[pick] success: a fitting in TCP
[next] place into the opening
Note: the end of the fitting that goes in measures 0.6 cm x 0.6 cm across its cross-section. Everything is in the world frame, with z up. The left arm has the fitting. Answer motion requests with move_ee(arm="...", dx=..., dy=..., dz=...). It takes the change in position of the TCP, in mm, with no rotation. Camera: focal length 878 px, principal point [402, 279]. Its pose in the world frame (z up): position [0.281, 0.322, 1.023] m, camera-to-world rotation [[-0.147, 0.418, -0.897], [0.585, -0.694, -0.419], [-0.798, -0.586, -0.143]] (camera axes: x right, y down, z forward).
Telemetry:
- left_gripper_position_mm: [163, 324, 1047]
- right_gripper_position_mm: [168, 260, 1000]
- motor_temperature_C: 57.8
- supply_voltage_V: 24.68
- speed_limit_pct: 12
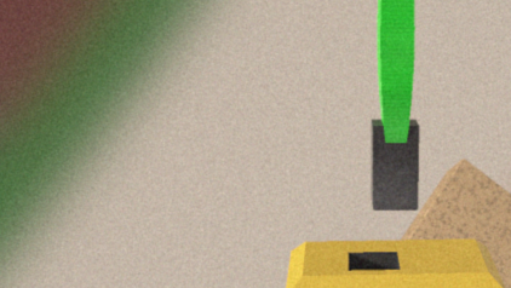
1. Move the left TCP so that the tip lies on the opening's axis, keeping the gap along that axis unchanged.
move_ee(arm="left", dx=0, dy=-2, dz=2)
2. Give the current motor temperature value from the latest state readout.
57.8 C
